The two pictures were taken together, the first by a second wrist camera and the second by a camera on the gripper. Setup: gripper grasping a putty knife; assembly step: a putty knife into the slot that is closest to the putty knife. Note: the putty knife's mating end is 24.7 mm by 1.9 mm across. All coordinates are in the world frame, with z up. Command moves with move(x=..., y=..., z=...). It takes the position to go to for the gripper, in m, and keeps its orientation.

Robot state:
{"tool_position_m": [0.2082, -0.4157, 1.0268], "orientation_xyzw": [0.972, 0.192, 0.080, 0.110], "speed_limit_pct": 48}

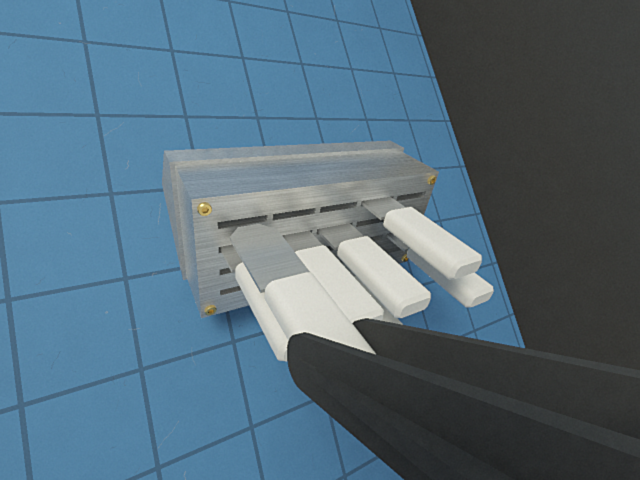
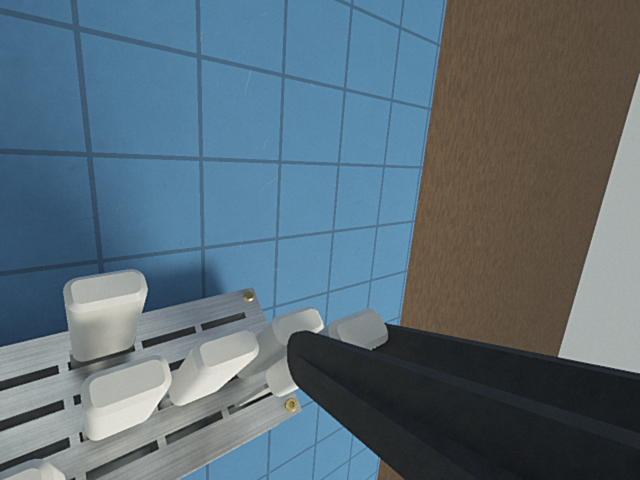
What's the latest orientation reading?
[0.972, 0.192, 0.080, 0.110]
